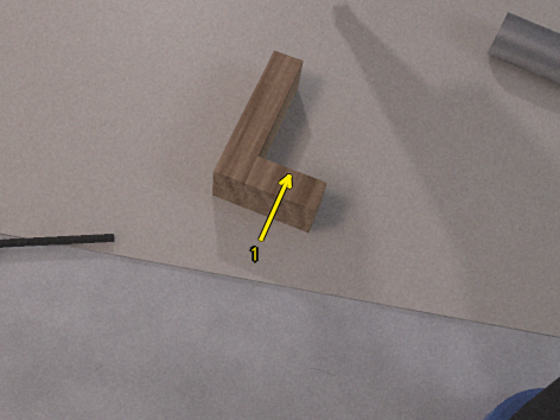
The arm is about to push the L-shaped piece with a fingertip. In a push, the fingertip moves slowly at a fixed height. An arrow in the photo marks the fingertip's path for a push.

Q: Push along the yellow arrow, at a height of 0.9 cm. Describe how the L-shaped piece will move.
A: It slides, and turns counterclockwise by about 25° (seen from above).
